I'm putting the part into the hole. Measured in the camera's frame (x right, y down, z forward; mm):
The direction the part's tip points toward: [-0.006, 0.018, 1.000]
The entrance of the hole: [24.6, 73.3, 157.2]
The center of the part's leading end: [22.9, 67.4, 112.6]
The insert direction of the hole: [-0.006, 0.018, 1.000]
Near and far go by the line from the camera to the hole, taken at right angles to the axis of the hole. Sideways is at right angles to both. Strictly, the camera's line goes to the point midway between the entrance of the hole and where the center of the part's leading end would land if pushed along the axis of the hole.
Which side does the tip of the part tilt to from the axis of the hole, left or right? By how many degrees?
0.0 degrees
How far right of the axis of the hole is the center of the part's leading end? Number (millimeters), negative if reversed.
-0.2
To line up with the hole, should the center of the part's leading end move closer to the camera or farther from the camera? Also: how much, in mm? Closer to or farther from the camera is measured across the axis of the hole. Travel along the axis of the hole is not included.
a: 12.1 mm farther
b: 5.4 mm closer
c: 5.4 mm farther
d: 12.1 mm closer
c
